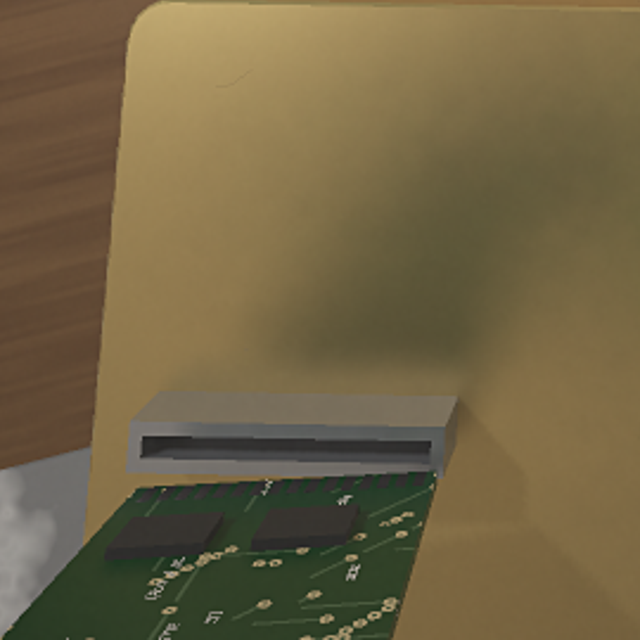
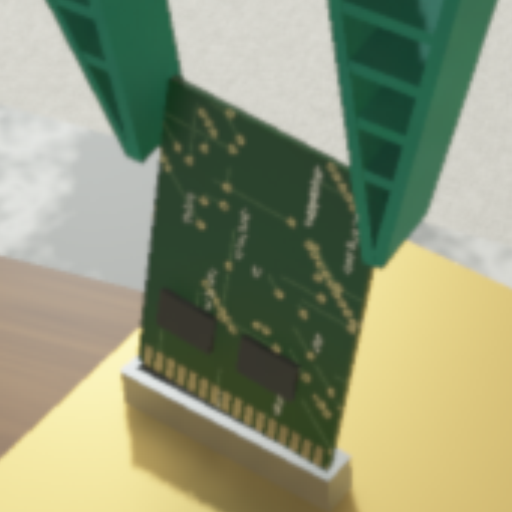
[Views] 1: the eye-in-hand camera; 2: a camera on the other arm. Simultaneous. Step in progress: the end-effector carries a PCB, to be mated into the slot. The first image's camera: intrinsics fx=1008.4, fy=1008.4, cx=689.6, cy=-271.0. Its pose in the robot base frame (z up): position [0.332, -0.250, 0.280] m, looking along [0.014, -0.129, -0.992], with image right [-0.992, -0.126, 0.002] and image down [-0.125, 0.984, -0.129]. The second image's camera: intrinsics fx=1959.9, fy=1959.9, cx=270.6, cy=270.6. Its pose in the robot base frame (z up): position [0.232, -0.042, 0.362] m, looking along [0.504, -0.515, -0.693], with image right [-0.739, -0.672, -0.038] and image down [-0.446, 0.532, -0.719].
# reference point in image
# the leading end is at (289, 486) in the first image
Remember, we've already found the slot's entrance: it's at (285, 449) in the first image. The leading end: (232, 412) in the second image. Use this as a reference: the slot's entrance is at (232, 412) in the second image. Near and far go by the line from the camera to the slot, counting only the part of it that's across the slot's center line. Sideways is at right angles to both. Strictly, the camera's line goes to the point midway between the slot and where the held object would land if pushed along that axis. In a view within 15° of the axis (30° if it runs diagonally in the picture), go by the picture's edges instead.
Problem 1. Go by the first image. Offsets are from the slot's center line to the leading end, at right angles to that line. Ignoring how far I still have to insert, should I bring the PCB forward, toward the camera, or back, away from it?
I should bring it forward.

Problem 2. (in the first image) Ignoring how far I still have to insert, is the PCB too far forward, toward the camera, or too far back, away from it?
It's too far back.

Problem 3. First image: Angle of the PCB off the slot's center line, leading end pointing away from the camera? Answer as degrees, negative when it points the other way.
10

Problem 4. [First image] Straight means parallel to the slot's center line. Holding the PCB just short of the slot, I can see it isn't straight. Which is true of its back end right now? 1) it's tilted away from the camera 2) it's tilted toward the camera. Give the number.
2

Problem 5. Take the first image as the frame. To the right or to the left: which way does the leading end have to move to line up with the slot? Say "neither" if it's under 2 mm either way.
left

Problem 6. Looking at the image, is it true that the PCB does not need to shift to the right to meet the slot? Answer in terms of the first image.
Yes
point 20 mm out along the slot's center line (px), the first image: (206, 565)
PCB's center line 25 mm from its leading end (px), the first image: (215, 609)
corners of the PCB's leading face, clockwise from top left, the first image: (137, 486), (437, 469), (437, 485), (136, 502)
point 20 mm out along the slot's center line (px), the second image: (225, 315)
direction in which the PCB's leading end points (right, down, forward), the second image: [-0.13, 0.75, 0.65]
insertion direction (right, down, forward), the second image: [0.04, 0.72, 0.69]
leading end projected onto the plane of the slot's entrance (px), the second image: (233, 426)
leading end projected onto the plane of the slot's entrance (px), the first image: (299, 470)

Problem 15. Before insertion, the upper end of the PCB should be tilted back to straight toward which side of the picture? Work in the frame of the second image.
Left

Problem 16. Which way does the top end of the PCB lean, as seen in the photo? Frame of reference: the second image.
Right
